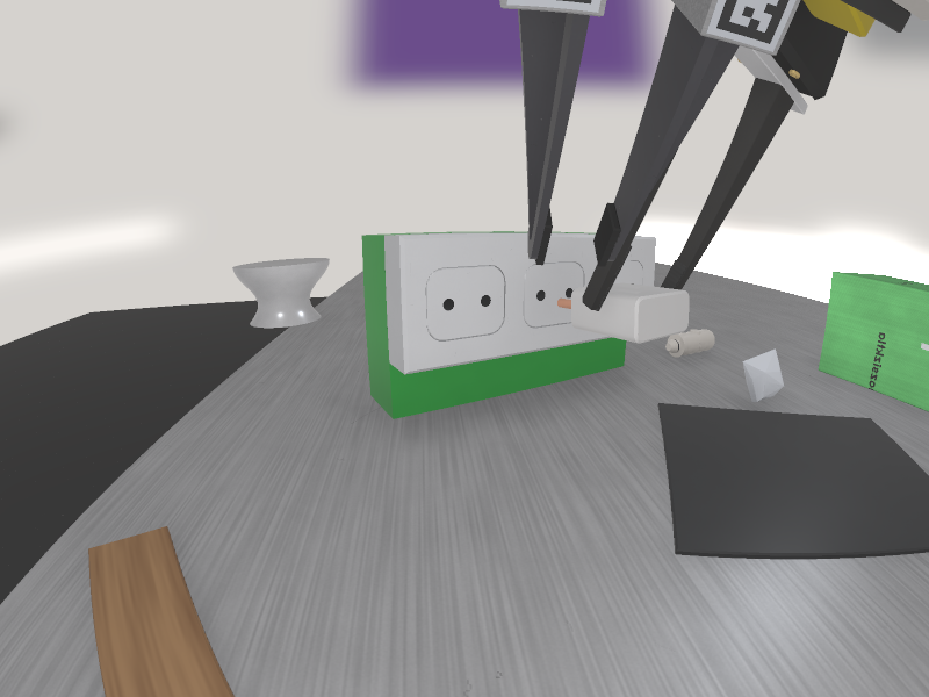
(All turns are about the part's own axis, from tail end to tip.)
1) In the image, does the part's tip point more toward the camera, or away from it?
away
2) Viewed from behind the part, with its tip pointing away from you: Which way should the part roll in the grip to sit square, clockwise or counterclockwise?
clockwise
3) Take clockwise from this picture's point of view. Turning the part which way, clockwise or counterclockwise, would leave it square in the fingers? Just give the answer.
clockwise
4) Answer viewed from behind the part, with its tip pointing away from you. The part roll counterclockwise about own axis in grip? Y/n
yes
